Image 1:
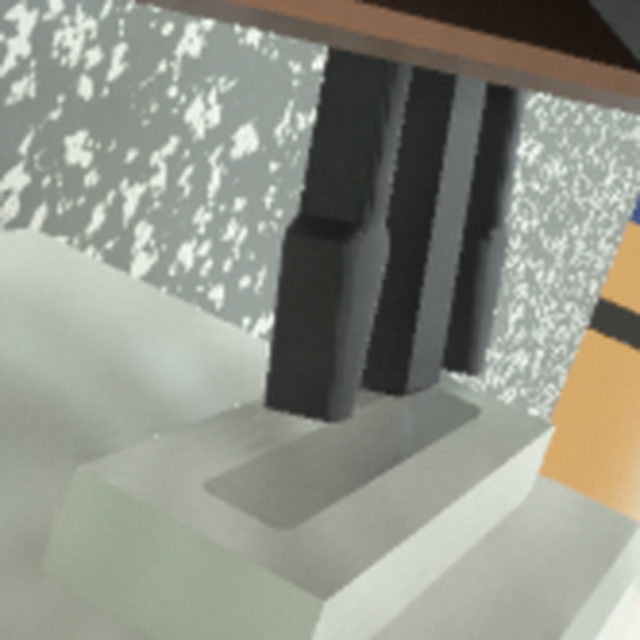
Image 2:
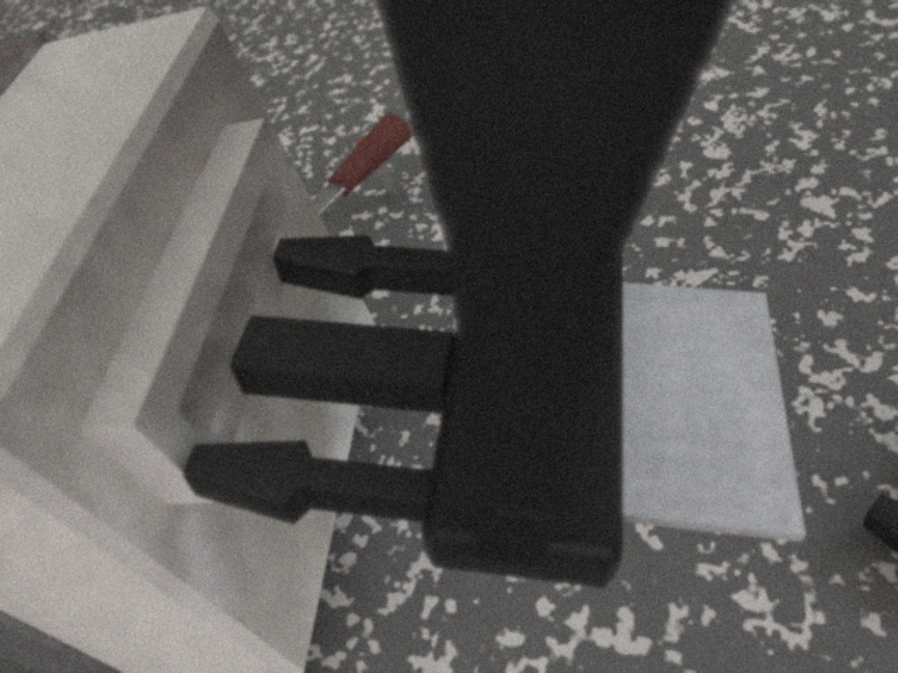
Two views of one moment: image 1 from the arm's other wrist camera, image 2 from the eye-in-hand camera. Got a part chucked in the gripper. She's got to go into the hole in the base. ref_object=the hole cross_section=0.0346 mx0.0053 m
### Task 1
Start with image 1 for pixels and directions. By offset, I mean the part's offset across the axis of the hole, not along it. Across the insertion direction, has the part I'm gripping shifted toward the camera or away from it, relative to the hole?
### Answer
It has shifted away from the camera.
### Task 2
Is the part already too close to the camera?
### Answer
No
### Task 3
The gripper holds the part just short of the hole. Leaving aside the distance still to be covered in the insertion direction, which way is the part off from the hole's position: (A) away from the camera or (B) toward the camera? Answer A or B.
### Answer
A
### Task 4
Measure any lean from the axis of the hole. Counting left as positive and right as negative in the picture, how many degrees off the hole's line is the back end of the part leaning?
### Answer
11°
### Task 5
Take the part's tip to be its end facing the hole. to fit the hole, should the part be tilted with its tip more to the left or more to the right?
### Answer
left
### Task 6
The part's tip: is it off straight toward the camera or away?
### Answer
Toward, by 6°.
